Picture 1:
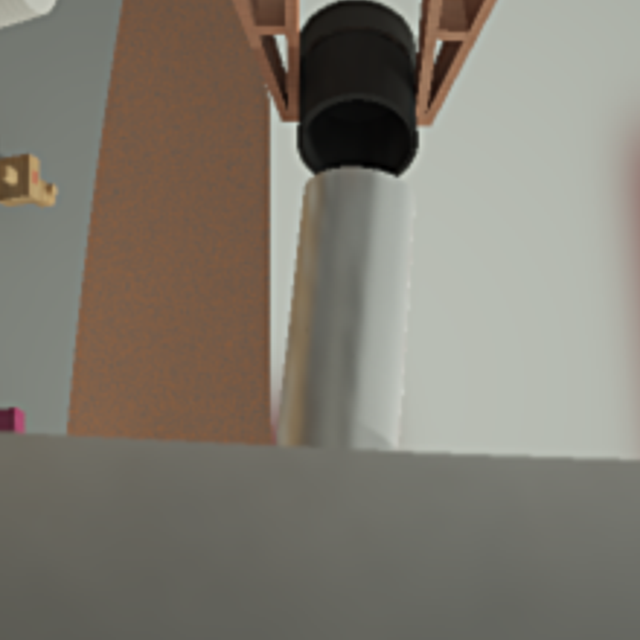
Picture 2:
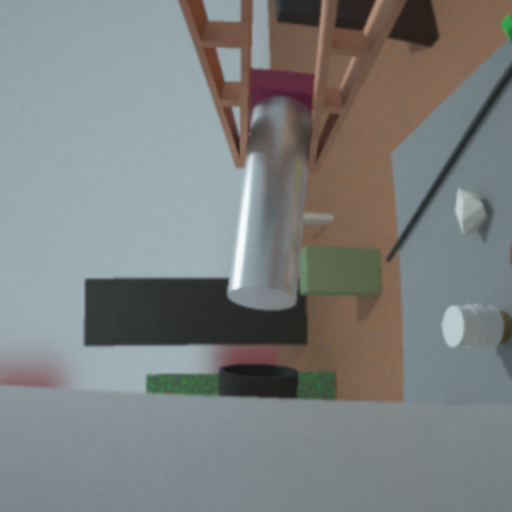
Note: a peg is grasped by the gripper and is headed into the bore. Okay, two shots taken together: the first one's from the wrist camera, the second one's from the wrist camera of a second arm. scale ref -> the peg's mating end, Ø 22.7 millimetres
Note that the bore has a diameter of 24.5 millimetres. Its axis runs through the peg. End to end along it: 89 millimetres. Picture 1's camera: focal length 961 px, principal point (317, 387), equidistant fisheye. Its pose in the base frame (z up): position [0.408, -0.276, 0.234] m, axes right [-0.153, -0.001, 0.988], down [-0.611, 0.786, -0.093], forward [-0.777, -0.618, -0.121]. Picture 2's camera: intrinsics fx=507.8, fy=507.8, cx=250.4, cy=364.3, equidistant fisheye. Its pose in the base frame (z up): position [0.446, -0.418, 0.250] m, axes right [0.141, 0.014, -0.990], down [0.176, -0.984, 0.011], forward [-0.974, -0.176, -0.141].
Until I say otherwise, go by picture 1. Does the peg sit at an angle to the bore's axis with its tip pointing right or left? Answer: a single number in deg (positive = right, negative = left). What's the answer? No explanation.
5
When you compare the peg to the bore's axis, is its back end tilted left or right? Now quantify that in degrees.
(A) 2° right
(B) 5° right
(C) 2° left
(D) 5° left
D
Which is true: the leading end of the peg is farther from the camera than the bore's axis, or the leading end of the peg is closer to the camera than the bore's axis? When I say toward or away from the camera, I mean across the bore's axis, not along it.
Closer
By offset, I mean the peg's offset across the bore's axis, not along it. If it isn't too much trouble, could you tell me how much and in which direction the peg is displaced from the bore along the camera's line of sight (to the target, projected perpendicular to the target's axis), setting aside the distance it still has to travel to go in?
5.6 mm toward the camera
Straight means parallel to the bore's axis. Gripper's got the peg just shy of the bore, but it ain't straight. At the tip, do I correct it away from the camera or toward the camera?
Away
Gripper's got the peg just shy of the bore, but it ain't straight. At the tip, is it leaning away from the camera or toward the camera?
Toward
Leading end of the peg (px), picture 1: (359, 195)
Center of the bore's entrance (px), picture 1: (357, 143)
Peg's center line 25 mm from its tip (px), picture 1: (349, 308)
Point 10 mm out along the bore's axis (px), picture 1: (358, 170)
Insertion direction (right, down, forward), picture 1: [0.02, -0.79, 0.61]
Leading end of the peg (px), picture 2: (261, 298)
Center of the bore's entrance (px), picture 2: (258, 370)
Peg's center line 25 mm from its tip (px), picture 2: (269, 231)
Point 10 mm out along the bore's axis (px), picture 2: (259, 341)
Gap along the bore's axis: 24.9 mm
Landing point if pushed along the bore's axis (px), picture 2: (258, 373)
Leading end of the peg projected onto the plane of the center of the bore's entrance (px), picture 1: (358, 123)
